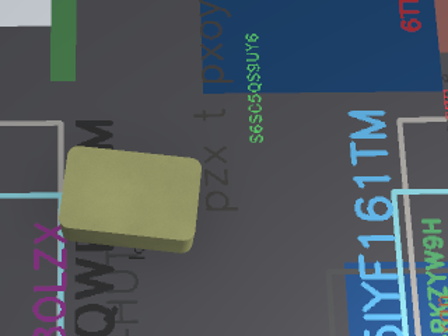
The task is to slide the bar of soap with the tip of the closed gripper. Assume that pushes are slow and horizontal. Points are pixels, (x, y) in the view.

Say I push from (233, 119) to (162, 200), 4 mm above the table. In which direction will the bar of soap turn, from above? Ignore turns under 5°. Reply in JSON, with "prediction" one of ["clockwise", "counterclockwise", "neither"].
{"prediction": "clockwise"}
